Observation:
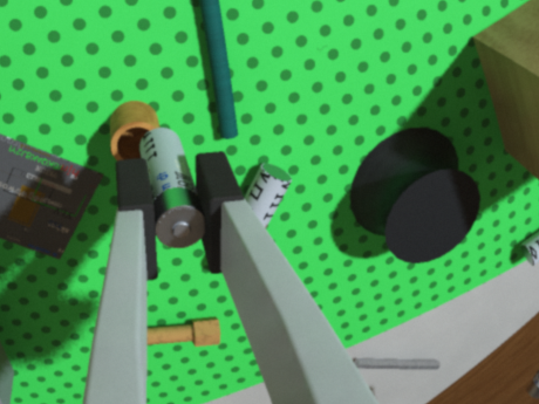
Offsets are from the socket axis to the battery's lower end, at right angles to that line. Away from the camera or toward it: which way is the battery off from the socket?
toward
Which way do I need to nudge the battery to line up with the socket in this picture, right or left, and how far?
Left, 8.0 mm
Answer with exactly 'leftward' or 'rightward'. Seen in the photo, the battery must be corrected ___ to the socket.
leftward
